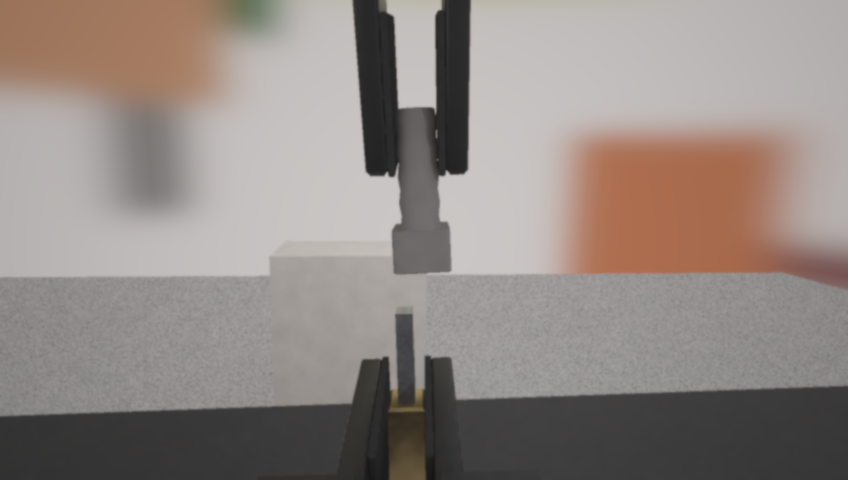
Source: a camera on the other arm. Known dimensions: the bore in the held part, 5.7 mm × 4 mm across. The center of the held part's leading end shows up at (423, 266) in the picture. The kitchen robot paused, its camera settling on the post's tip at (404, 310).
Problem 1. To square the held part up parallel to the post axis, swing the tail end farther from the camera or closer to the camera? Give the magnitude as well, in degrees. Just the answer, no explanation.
0°
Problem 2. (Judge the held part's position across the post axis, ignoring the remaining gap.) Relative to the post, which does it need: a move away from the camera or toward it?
toward
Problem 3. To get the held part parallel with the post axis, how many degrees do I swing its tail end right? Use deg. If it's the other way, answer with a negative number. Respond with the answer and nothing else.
1
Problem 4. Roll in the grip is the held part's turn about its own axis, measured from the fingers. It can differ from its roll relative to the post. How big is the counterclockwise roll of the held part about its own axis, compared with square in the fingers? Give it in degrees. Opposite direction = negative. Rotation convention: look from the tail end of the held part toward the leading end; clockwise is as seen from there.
0
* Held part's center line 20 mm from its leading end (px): (418, 179)
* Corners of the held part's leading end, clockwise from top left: (397, 261), (449, 259), (452, 272), (393, 275)
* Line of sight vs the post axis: 73°
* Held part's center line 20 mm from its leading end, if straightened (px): (421, 179)
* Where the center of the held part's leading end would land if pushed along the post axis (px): (423, 299)
